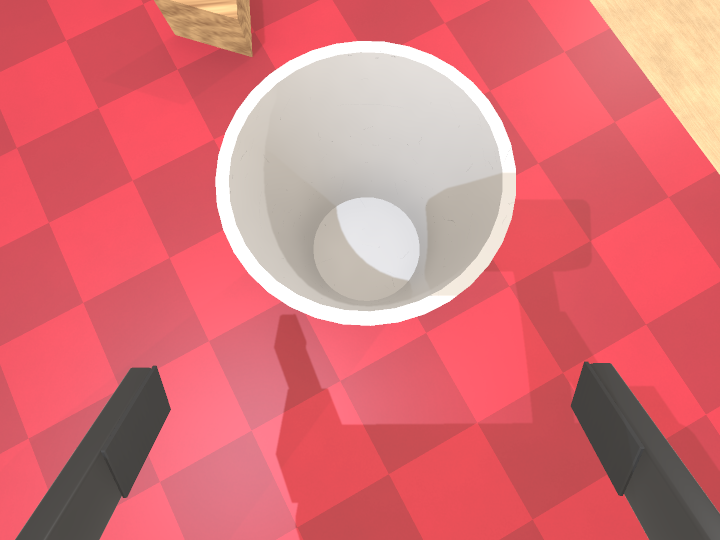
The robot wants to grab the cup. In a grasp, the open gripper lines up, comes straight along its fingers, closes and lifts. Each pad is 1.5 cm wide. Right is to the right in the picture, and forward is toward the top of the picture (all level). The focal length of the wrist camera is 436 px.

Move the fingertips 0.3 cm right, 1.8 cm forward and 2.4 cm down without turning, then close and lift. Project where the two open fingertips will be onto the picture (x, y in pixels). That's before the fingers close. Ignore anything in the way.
(214, 323) and (546, 319)

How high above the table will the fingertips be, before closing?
5.4 cm

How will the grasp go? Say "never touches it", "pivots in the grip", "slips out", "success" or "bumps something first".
slips out

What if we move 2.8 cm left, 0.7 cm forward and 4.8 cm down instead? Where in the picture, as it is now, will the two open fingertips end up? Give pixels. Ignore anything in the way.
(151, 357) and (437, 354)

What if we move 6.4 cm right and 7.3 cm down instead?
(393, 372) and (648, 370)

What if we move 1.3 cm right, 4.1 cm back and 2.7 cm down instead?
(237, 521) and (589, 519)

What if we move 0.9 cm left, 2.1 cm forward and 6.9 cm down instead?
(222, 322) and (474, 319)
